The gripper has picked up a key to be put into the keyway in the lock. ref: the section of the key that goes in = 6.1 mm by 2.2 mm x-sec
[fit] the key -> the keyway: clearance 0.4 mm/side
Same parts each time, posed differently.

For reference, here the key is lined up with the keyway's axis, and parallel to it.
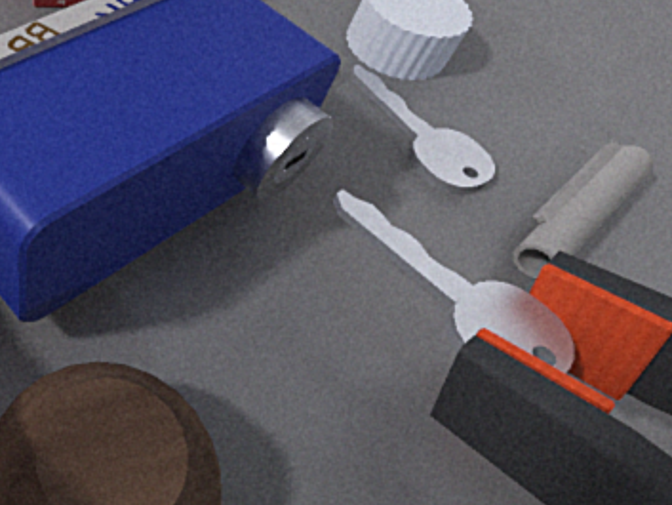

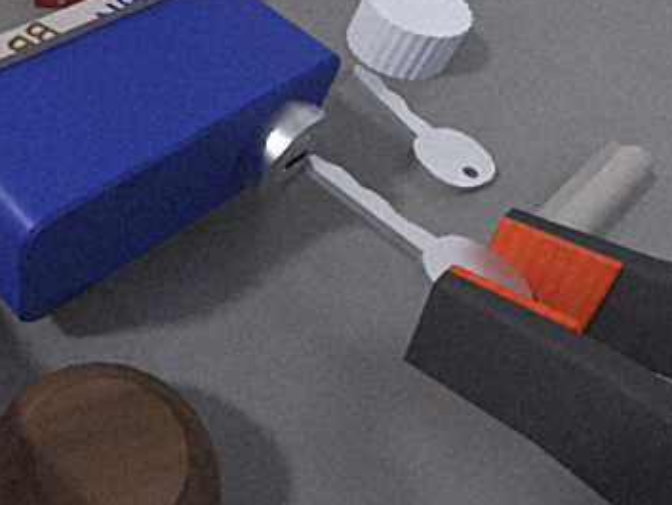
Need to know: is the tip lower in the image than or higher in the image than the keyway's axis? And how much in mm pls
Higher, 1.9 mm

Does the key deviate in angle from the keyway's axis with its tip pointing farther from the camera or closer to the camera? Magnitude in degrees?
0°
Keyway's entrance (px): (295, 160)
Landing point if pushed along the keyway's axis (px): (304, 155)

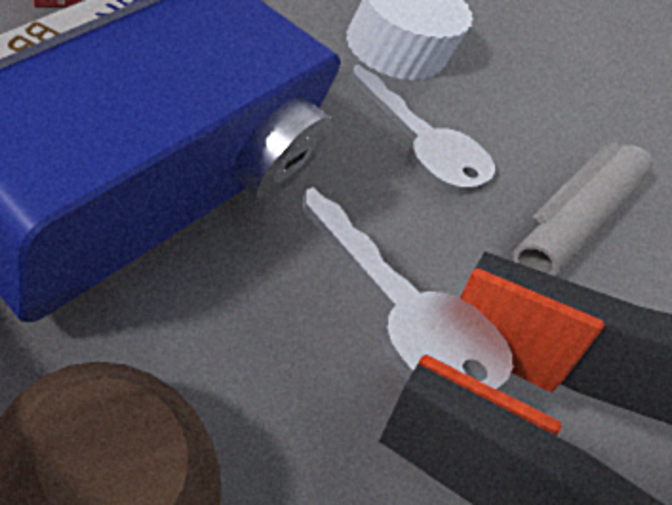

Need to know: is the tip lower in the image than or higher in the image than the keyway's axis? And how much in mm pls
Lower, 3.4 mm

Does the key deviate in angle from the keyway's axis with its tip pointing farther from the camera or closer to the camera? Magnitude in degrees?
Farther, 12°
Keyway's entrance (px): (295, 160)
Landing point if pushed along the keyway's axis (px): (283, 172)

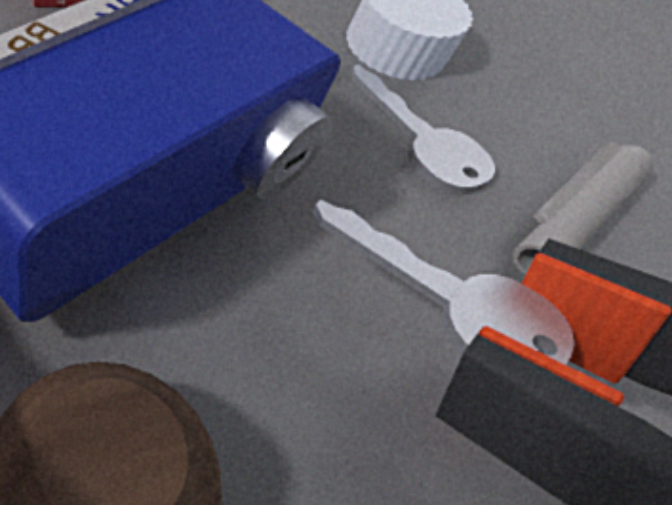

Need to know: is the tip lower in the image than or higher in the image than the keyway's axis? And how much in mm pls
Lower, 4.2 mm

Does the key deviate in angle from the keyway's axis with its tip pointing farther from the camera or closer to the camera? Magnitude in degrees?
Closer, 3°
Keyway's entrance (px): (295, 160)
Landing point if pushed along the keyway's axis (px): (277, 172)

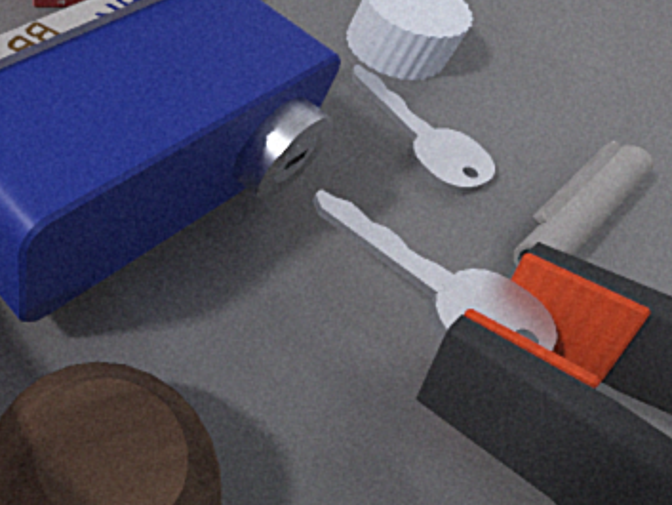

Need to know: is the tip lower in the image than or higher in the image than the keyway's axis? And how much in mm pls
Lower, 2.6 mm
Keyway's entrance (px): (295, 160)
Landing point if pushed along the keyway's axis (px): (287, 170)

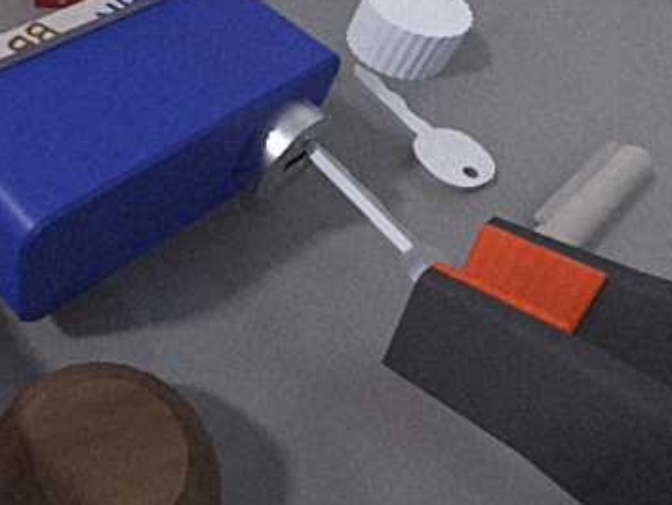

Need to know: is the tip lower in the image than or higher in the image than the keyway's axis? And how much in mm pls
Higher, 4.2 mm

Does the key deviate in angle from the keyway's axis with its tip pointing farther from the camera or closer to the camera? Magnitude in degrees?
Farther, 7°
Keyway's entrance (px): (295, 160)
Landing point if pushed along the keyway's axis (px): (309, 144)

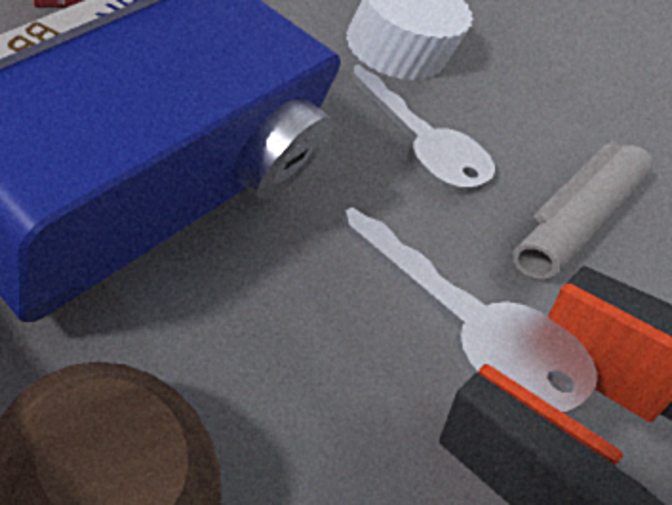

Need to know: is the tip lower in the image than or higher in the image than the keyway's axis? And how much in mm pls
Lower, 1.5 mm

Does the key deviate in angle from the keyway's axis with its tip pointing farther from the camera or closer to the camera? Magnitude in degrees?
Farther, 8°
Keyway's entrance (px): (295, 160)
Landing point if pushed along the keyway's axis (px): (289, 164)

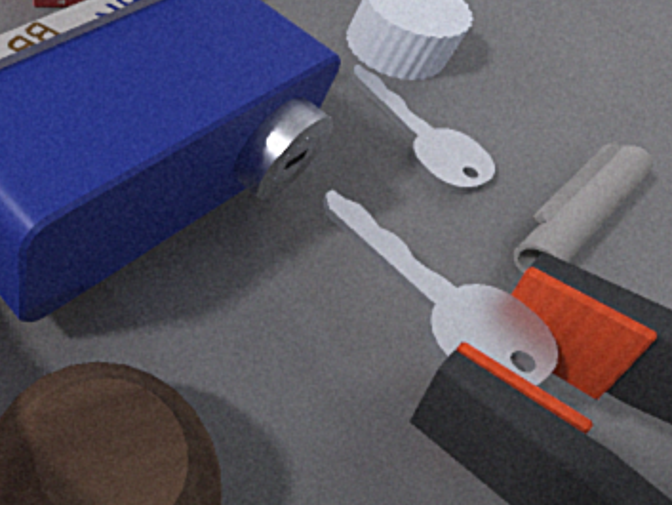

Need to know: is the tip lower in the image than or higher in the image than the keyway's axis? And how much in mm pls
Lower, 1.3 mm

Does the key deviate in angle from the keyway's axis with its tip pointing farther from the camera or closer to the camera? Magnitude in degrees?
Farther, 5°
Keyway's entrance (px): (295, 160)
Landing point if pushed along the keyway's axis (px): (291, 165)
